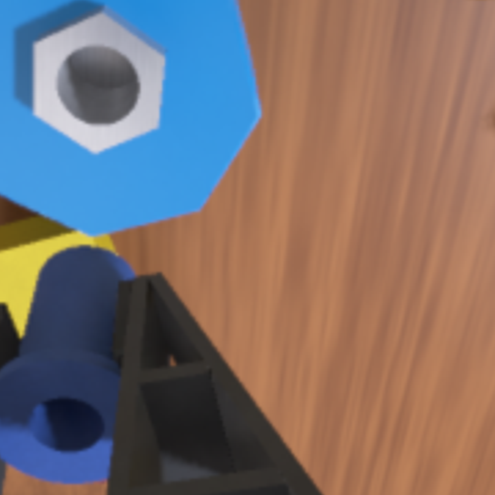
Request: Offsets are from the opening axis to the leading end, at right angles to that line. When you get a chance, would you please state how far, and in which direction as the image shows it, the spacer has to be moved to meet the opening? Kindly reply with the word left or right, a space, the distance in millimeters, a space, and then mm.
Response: left 5.2 mm
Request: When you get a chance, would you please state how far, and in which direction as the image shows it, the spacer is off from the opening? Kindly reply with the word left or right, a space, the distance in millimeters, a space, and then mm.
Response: right 5.2 mm
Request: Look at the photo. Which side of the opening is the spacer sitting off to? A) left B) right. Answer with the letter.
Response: B
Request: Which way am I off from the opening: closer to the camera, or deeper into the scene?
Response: Deeper into the scene.
